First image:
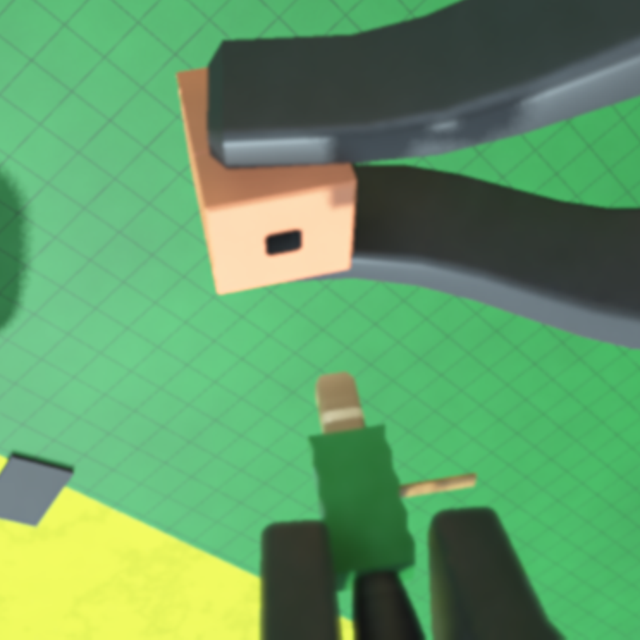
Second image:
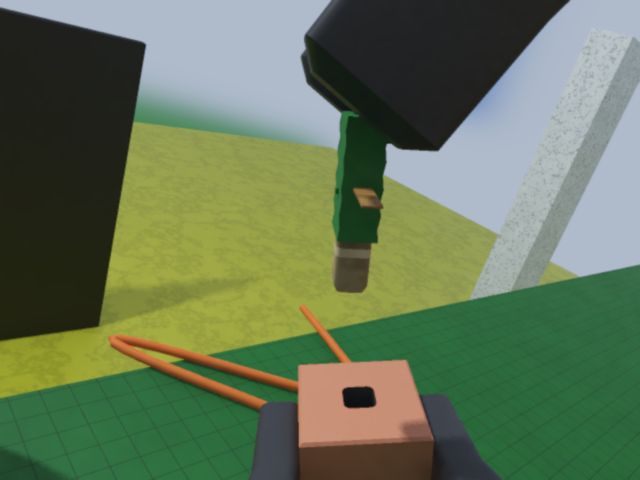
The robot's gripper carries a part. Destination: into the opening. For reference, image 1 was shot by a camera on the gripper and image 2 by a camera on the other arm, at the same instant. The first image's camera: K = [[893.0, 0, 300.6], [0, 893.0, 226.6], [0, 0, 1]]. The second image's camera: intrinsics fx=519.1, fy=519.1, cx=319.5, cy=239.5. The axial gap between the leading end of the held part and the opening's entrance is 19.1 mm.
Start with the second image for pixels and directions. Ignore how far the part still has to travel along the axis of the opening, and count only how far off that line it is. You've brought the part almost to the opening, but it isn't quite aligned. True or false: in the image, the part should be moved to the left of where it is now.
False
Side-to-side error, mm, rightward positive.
-1 mm
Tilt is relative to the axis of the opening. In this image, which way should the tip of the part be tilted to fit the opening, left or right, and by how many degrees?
Right, 5 degrees
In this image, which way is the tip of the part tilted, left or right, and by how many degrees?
Left, 5 degrees
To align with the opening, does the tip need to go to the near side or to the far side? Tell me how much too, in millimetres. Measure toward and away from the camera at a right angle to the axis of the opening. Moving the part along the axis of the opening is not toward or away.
Far side, 2 mm
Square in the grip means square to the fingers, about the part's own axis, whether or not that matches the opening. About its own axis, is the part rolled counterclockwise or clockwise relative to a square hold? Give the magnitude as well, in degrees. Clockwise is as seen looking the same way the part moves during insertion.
0°
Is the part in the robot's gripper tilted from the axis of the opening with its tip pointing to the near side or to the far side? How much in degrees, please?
Near side, 5°
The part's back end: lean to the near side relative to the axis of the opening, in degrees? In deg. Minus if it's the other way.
-5
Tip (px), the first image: (333, 381)
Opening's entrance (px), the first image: (283, 242)
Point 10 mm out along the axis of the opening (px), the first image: (302, 310)
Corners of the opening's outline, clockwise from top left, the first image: (263, 234), (302, 227), (303, 250), (265, 257)
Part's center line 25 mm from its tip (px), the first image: (381, 606)
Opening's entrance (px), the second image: (359, 397)
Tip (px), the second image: (348, 287)
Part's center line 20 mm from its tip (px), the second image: (362, 132)
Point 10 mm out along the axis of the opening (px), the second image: (359, 339)
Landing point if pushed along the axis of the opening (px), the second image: (349, 404)
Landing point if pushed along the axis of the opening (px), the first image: (296, 247)
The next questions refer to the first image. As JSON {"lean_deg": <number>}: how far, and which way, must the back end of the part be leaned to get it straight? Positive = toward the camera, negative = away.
{"lean_deg": -6}
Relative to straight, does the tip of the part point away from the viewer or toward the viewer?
away
